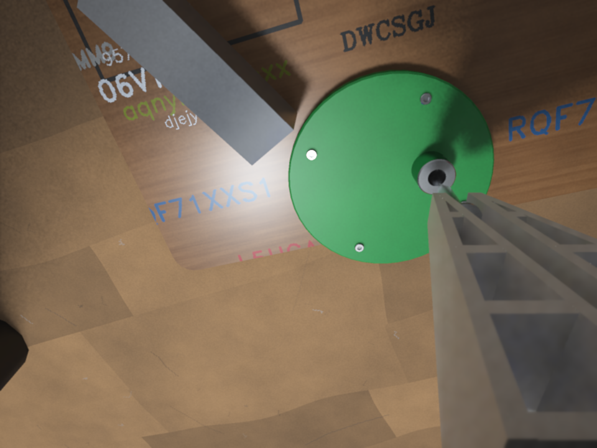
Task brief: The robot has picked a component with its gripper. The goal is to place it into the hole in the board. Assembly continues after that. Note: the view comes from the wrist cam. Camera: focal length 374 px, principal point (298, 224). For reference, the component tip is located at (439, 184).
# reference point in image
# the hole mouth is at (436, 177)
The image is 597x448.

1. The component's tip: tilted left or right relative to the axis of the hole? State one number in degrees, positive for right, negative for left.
+2
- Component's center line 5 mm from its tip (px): (443, 189)
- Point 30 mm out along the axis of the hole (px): (465, 213)
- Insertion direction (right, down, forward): [0.04, -0.47, 0.88]

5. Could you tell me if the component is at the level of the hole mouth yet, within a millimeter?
No
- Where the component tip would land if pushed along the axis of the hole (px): (434, 177)
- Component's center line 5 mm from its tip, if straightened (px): (443, 189)
